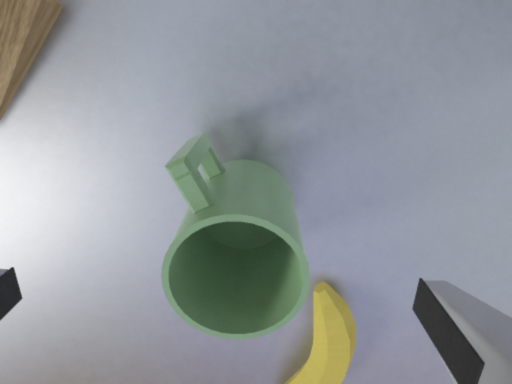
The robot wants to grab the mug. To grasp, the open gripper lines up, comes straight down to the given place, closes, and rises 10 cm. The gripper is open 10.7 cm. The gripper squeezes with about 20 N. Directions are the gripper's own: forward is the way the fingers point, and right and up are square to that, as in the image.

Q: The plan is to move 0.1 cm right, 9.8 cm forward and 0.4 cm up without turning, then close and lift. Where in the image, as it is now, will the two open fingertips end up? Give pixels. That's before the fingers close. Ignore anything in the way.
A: [141, 164] and [341, 170]

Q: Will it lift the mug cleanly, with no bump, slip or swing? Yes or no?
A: Yes
